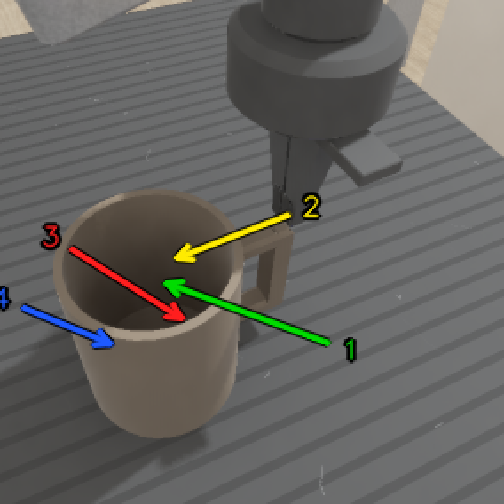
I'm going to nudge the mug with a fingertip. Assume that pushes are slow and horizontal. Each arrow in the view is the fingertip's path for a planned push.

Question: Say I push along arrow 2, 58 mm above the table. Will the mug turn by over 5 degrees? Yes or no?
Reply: Yes

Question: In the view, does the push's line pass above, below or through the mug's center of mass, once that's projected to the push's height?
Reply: Above it

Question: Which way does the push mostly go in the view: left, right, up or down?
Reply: left

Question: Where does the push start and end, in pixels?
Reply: From (288, 215) to (177, 258)
